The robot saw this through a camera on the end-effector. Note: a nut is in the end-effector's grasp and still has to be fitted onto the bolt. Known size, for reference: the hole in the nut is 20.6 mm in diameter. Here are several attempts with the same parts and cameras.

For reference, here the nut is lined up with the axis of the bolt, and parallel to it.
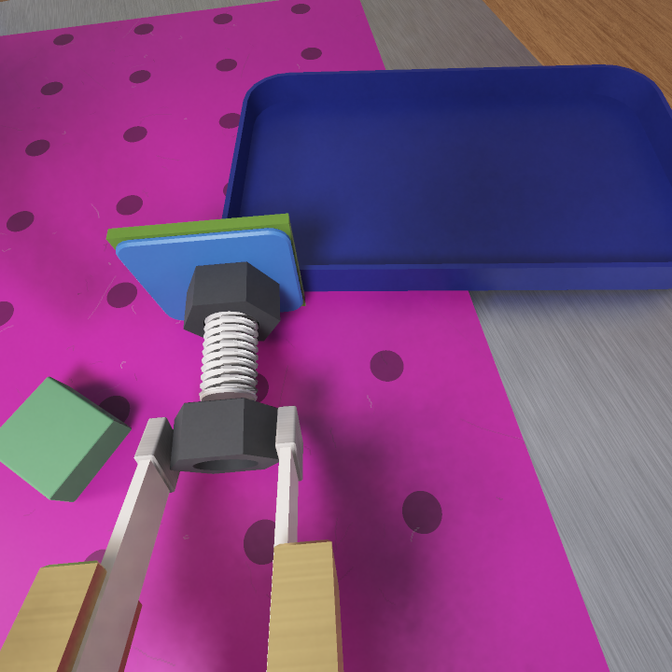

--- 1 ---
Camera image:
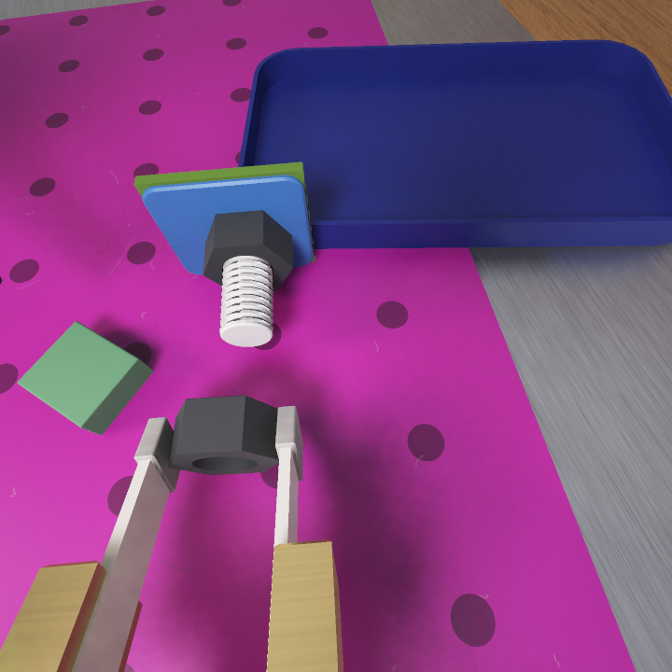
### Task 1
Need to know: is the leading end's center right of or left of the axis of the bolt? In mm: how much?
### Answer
left, 5.3 mm
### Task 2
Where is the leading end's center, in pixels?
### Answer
(229, 413)

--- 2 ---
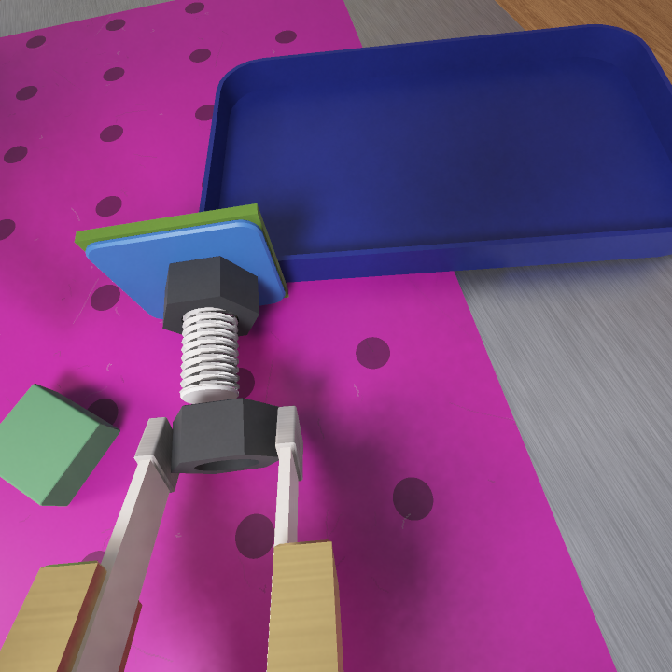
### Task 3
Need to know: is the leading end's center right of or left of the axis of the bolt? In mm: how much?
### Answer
right, 5.5 mm
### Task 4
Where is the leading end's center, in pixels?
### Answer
(227, 413)

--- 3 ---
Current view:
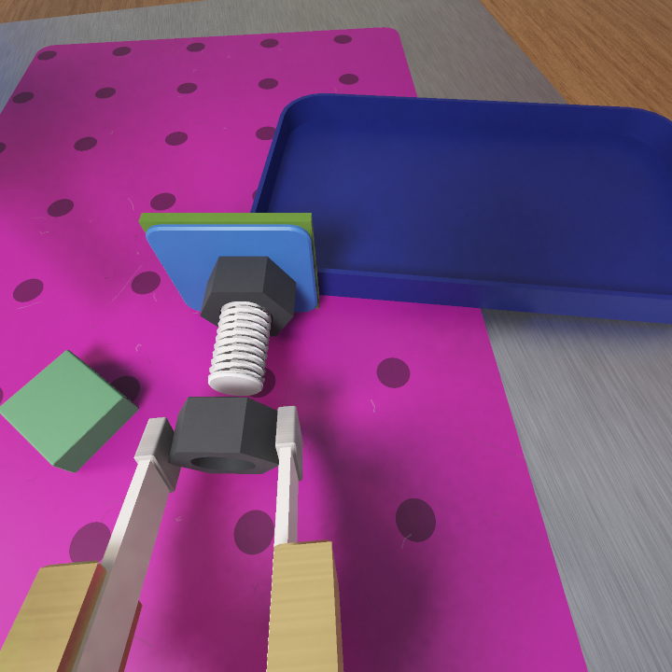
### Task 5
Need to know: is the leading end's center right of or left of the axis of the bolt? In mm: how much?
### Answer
0.0 mm
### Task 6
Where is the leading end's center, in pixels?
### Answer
(231, 413)

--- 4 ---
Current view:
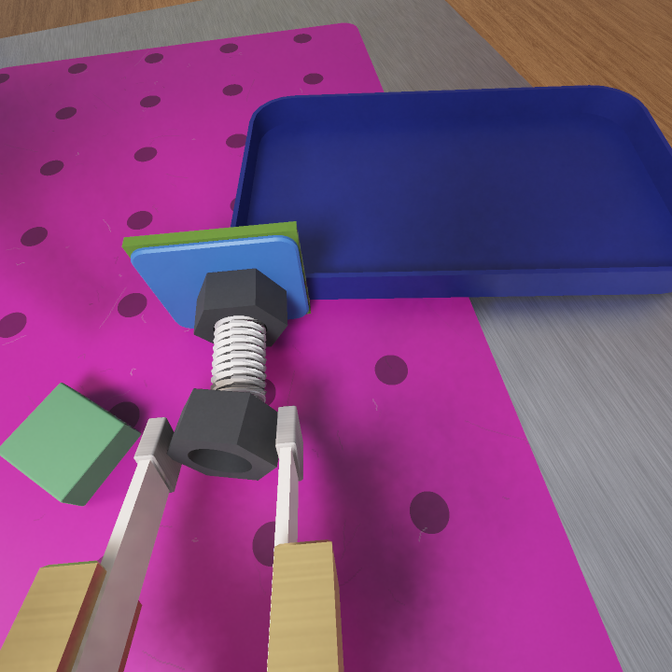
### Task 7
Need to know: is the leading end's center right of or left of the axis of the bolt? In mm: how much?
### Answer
left, 1.3 mm
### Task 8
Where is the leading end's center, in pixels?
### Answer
(234, 413)

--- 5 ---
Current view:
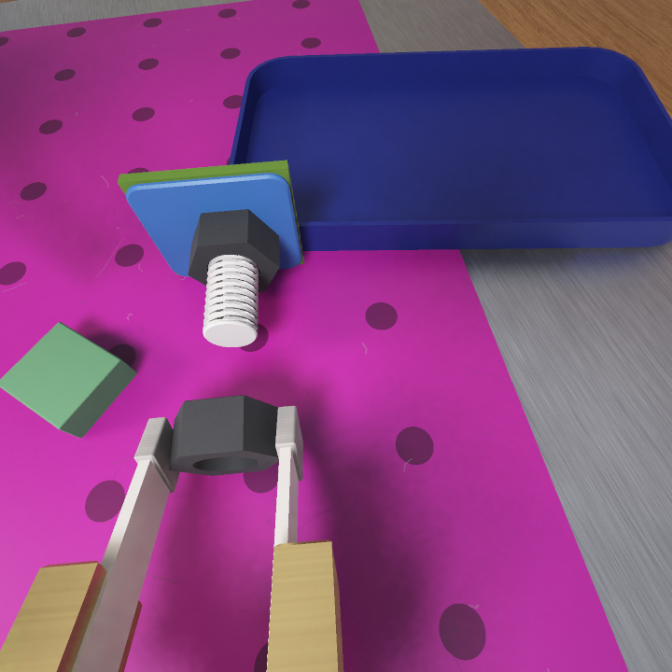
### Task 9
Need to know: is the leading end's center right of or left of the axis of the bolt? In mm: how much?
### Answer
right, 0.5 mm
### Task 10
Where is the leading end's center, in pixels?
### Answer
(228, 413)

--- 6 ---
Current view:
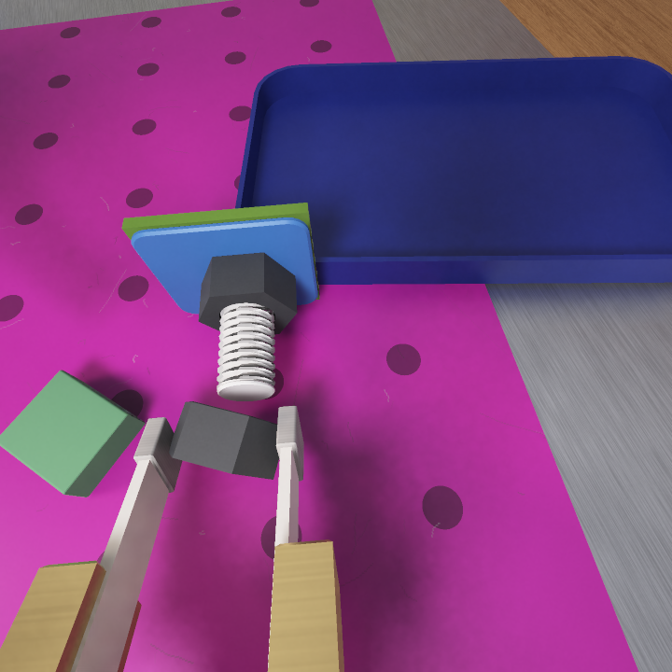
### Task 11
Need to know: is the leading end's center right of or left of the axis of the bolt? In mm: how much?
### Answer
left, 3.3 mm
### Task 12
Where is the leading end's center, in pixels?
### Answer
(235, 414)

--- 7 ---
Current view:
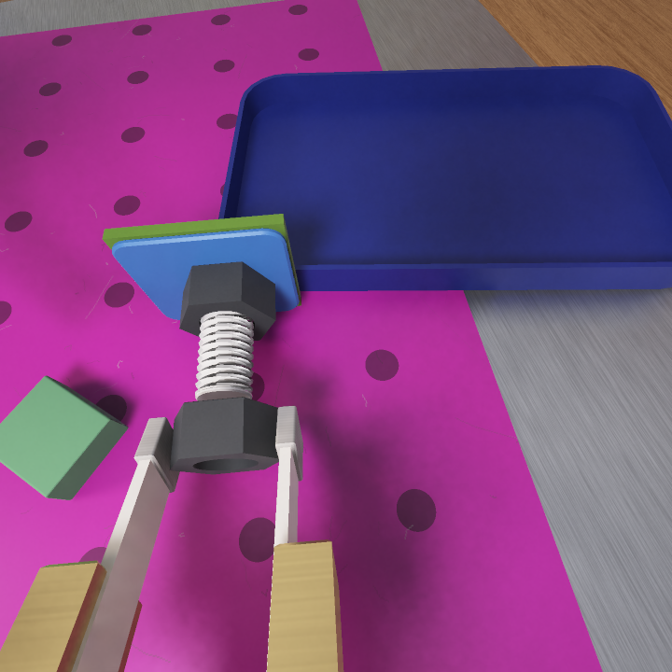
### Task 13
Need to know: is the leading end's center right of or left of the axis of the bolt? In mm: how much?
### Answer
right, 1.5 mm
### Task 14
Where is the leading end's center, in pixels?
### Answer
(228, 413)
